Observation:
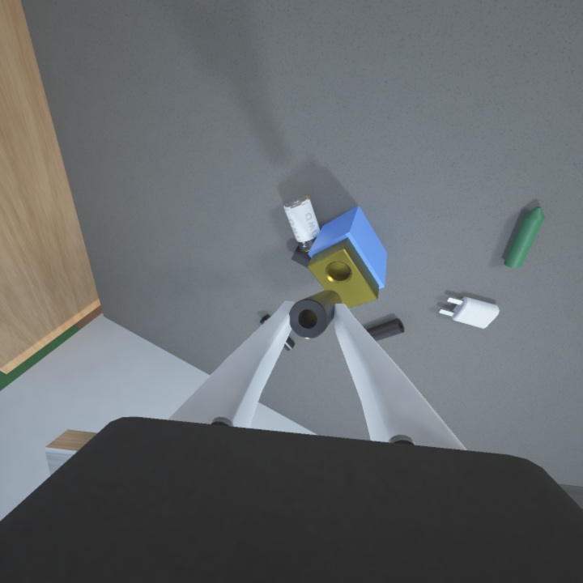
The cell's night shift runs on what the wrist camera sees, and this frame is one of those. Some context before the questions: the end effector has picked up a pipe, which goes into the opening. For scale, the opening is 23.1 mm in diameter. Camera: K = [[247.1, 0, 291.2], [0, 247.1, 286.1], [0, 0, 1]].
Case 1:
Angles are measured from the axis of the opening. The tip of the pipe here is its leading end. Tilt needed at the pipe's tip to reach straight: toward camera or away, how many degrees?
Toward, 34°

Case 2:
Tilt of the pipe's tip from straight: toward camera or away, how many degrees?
Away, 34°

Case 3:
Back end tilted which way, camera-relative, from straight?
Toward the camera.

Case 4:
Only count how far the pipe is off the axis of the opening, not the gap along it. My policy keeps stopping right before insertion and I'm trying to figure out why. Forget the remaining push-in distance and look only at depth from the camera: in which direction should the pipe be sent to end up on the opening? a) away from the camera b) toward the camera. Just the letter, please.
b
